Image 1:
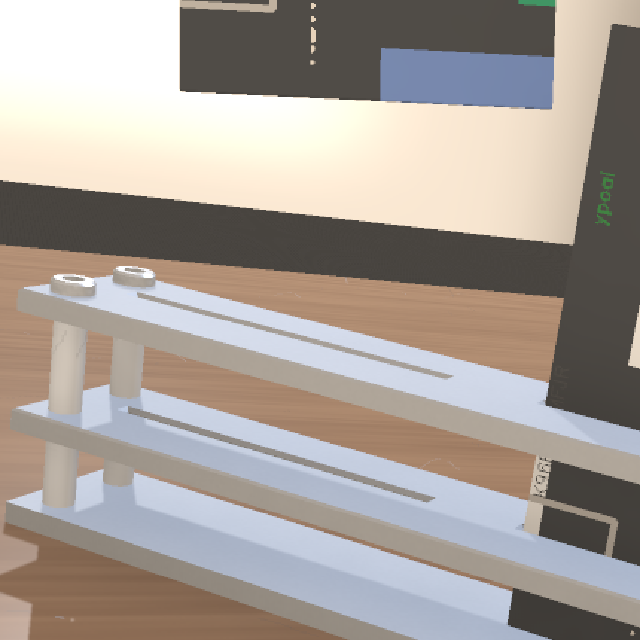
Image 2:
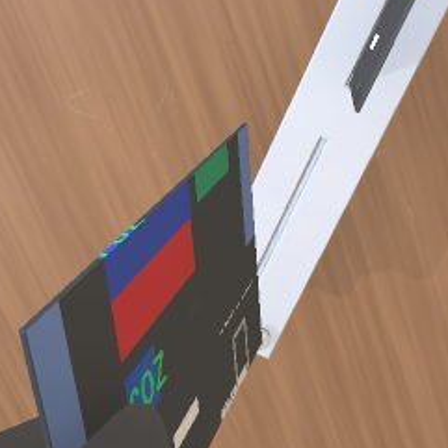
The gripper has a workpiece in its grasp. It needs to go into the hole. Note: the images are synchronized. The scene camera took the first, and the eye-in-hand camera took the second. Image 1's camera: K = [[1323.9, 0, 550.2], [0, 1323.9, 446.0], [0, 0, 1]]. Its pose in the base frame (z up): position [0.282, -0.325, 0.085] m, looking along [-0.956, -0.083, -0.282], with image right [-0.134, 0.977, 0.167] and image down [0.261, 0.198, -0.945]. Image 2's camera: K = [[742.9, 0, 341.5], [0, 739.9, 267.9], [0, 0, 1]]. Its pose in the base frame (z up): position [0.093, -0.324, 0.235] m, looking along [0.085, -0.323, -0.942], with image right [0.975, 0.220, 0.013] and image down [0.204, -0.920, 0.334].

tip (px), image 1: (368, 100)
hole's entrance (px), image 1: (283, 333)
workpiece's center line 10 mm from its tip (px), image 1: (369, 30)
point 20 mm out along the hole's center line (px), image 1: (298, 201)
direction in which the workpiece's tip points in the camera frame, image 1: [-0.03, 0.99, 0.12]
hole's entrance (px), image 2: (280, 229)
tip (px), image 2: (253, 239)
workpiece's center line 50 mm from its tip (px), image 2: (172, 359)
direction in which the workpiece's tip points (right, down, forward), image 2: [0.17, -0.44, 0.88]
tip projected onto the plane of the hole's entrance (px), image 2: (266, 200)
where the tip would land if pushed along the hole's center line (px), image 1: (338, 336)
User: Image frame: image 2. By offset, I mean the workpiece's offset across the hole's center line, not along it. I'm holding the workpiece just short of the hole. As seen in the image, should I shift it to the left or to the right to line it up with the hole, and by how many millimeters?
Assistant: To the right, 5.7 mm
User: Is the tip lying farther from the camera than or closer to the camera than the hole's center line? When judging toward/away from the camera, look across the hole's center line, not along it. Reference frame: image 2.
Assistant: closer
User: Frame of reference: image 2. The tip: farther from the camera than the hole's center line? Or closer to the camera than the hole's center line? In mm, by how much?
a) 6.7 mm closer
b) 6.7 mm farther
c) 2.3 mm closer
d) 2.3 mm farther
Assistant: a
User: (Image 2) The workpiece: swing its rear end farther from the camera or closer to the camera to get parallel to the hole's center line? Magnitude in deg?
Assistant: closer, 10°
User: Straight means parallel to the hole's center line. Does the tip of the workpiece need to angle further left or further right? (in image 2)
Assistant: Further left
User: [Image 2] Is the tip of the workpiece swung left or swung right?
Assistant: It's swung right.
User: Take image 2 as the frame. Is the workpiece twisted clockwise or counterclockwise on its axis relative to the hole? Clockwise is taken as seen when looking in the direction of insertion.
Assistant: counterclockwise
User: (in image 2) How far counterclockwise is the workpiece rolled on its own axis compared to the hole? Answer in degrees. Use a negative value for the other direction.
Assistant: +26
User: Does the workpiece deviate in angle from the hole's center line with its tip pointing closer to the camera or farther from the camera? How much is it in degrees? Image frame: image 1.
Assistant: closer, 11°
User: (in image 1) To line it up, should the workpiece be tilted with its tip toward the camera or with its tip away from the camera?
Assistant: Tilt it 11° with its tip away from the camera.
